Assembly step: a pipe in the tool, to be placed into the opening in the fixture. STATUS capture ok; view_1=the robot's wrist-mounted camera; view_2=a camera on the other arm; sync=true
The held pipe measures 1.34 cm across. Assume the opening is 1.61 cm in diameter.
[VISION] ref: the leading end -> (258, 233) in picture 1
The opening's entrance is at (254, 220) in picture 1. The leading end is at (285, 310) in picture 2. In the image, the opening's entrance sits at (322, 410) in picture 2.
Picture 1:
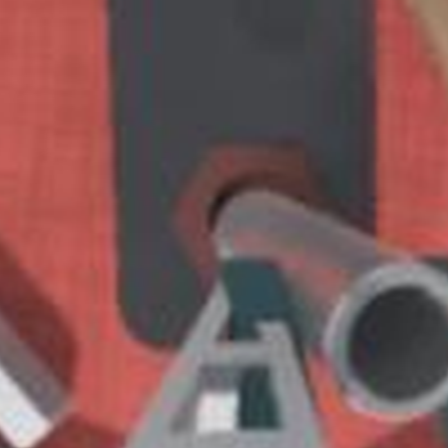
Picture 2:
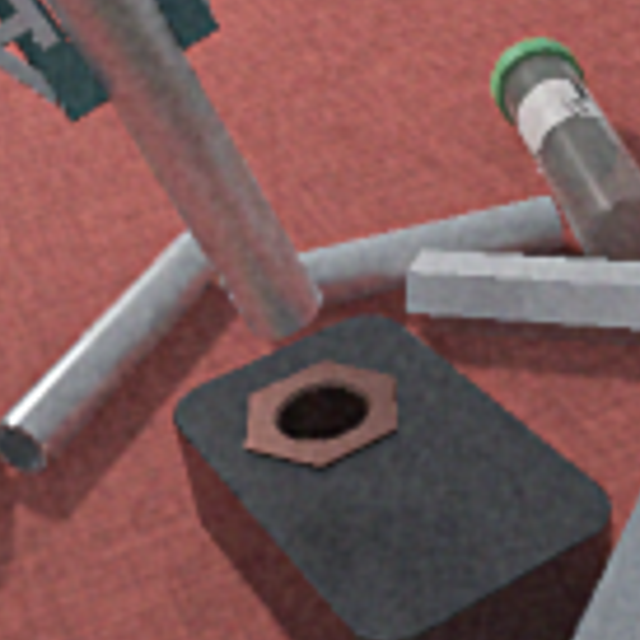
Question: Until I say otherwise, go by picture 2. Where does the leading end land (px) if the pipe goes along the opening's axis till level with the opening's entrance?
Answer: (306, 420)
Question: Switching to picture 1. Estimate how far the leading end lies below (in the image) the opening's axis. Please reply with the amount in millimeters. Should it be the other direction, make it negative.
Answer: -0.7
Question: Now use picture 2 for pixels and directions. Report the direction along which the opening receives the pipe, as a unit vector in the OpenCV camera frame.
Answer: [0.09, 0.87, 0.49]
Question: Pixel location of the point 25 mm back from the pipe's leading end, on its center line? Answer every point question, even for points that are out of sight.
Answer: (221, 202)
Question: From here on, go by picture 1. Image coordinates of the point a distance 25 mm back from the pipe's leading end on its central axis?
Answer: (289, 257)
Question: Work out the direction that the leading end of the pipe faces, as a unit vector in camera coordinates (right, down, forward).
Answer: [0.00, -0.16, 0.99]
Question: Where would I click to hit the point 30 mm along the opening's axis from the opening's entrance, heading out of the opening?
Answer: (229, 242)
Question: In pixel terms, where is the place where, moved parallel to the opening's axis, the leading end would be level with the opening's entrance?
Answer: (273, 216)
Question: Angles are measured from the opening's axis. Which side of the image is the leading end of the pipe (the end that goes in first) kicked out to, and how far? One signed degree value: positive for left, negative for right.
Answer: 16°
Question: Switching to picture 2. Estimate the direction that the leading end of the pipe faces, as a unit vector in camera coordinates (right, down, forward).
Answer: [0.32, 0.74, 0.59]
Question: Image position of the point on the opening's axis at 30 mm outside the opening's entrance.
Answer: (295, 269)
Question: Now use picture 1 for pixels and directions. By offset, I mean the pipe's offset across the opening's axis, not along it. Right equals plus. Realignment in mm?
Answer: -3.4 mm
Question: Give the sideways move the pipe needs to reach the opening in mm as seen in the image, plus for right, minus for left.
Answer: -3.4 mm
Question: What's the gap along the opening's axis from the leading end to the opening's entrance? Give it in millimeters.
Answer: 23.6 mm
